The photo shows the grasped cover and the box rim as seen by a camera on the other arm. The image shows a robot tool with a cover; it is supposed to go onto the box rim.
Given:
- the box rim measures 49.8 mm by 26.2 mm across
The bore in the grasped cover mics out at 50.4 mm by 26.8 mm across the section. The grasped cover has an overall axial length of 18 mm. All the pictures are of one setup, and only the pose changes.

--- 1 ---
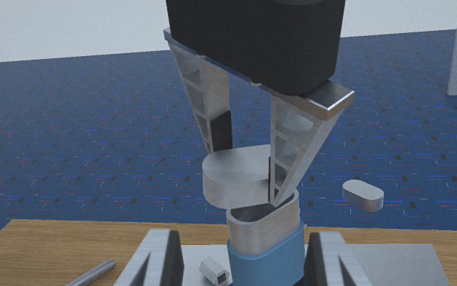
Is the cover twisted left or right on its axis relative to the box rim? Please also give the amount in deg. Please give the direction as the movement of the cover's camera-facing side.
Left, 24.5 deg
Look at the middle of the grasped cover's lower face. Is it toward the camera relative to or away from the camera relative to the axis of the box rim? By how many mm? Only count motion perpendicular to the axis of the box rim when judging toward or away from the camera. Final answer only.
Toward, 6.8 mm
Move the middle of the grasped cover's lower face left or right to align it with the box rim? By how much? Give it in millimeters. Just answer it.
Right, 7.4 mm
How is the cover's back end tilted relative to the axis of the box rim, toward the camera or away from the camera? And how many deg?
Toward, 10.3 deg
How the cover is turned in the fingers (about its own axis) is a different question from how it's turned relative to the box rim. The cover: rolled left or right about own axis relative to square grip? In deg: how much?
Left, 29.1 deg
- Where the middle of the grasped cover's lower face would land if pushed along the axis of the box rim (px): [251, 210]

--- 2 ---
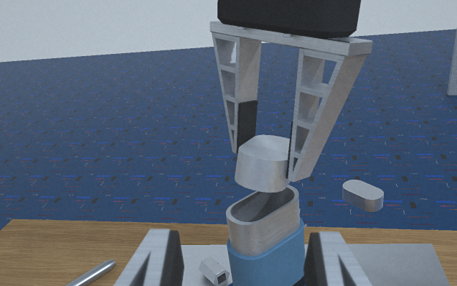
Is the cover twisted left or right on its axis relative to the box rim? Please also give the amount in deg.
Right, 30.5 deg
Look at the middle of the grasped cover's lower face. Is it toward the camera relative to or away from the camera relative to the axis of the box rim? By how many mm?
Away, 3.0 mm
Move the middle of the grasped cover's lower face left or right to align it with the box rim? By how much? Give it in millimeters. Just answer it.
Left, 3.6 mm
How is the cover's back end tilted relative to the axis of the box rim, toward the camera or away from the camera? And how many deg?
Away, 9.7 deg
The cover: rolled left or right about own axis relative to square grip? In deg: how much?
Right, 30.5 deg
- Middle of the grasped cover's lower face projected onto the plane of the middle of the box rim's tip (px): [268, 199]

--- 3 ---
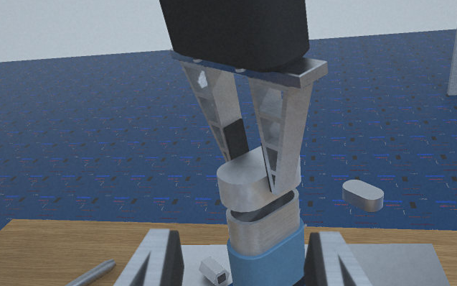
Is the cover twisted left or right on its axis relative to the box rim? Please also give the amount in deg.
0.0 deg
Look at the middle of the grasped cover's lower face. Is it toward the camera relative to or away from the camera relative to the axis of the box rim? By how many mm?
0.0 mm
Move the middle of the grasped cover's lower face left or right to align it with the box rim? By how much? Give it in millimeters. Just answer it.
0.0 mm
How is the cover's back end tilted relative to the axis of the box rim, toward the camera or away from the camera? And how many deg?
0.0 deg
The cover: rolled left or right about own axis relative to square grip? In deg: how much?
0.0 deg
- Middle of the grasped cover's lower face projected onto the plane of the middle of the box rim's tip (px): [263, 202]

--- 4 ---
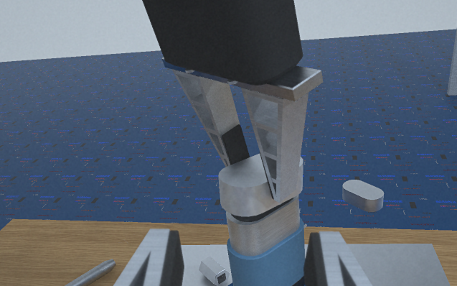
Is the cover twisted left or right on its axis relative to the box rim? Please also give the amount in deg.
0.0 deg
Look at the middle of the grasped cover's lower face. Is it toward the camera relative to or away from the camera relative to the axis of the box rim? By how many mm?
Toward, 5.2 mm
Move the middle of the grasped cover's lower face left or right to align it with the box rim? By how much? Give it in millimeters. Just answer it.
Left, 0.1 mm
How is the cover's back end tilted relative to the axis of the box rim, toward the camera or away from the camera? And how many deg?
Away, 2.6 deg
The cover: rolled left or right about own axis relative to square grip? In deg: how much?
0.0 deg
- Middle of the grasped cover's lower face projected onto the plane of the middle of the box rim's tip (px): [263, 207]

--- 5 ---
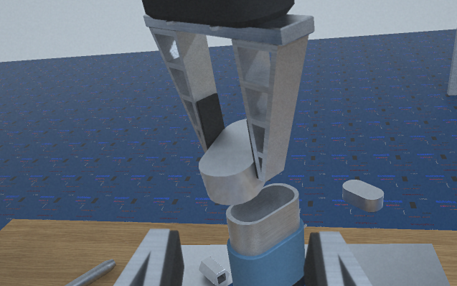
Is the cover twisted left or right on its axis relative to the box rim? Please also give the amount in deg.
Right, 26.0 deg
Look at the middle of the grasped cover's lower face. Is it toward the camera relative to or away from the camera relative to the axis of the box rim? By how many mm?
Toward, 14.8 mm
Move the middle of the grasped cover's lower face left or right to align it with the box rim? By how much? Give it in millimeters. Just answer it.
Right, 8.6 mm
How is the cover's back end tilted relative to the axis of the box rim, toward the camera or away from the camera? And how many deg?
Toward, 5.8 deg
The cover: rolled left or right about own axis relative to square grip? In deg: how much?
Right, 26.0 deg
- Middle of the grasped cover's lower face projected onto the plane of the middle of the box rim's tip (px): [250, 218]
